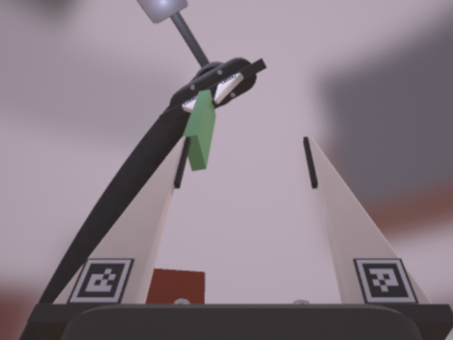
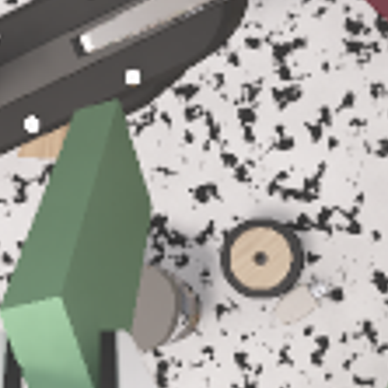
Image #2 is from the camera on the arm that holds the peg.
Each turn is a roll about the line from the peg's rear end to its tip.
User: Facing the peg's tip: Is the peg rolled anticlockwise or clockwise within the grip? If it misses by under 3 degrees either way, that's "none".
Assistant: Clockwise
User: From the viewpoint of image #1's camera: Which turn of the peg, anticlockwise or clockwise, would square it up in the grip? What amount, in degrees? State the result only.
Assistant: 18 degrees anticlockwise
